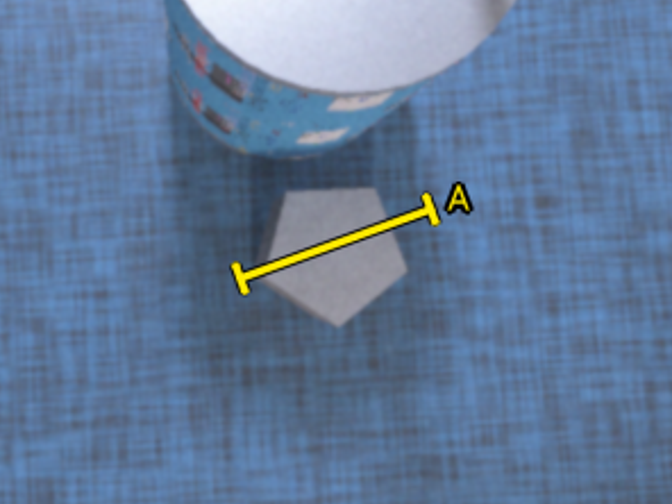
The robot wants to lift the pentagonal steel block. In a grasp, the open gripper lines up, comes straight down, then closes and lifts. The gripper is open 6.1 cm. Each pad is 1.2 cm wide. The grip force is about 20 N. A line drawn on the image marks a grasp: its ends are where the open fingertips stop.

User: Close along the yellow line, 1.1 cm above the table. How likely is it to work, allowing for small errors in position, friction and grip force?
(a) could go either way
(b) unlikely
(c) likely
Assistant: c
